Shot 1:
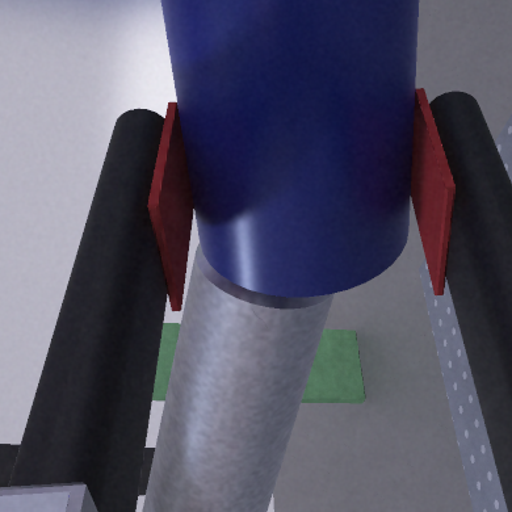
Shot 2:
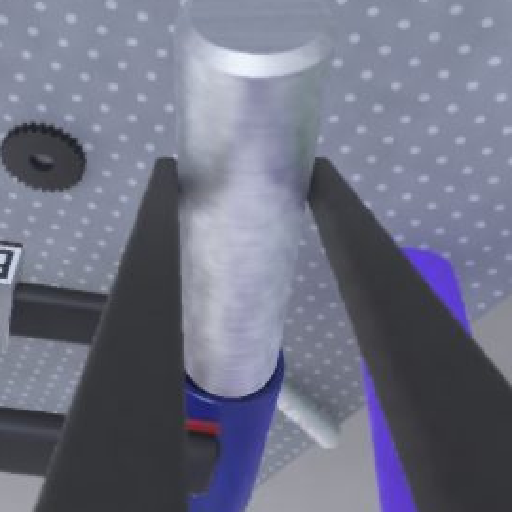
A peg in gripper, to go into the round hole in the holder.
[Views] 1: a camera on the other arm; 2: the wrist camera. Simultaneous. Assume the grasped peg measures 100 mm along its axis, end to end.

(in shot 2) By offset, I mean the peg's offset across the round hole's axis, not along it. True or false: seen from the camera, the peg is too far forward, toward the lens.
True
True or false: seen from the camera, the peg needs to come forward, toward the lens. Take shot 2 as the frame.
False
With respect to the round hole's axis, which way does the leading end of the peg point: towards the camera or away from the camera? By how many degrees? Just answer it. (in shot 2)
17.8 deg away
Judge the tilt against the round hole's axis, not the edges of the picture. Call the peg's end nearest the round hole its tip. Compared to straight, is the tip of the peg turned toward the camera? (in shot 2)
No
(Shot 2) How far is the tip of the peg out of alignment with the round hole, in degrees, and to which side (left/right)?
3.6 degrees, right
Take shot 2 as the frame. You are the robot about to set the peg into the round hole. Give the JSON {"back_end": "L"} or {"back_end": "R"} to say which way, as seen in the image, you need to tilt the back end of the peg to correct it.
{"back_end": "R"}
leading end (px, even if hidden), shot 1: [270, 253]
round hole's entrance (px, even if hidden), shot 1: [304, 227]
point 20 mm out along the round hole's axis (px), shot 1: [309, 321]
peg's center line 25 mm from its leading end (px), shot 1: [239, 374]
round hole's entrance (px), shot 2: [222, 352]
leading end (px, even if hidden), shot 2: [228, 354]
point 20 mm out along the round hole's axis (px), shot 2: [234, 291]
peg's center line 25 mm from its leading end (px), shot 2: [233, 298]
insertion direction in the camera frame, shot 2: [-0.11, 0.88, 0.47]
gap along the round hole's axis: 5 mm
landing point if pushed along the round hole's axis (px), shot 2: [225, 369]
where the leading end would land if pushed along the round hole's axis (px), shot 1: [268, 228]
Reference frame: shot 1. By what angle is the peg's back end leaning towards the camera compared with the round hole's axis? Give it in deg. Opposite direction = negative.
7.3
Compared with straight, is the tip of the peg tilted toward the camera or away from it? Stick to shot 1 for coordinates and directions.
The tip is tilted 7.3° away from the camera.
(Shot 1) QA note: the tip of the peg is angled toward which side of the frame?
Right
